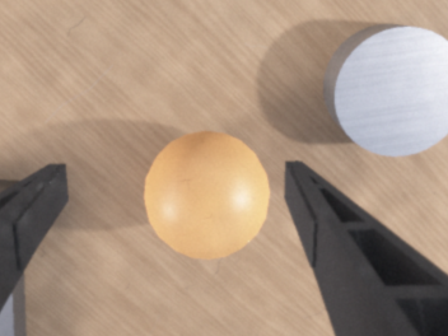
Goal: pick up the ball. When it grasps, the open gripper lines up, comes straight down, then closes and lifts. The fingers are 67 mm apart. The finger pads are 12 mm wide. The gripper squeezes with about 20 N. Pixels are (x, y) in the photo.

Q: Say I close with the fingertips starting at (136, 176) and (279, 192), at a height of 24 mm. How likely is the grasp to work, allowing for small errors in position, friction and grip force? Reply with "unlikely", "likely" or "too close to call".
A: likely
